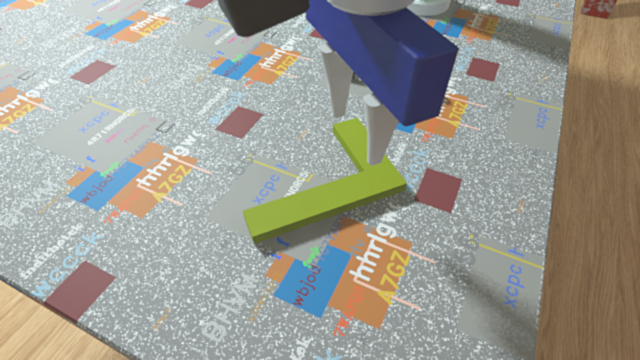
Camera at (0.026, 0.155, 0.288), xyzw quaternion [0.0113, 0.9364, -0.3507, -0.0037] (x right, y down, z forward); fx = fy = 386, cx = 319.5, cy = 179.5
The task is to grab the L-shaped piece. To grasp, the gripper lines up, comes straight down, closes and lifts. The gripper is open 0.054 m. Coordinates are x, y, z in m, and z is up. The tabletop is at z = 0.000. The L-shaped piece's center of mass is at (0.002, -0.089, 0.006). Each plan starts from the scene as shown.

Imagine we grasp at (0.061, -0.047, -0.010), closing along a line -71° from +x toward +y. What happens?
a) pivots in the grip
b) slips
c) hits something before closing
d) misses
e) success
c

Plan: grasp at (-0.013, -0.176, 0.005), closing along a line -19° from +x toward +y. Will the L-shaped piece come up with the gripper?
No.

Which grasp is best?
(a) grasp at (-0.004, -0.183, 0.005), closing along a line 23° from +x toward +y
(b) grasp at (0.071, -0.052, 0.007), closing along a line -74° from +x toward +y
(b)
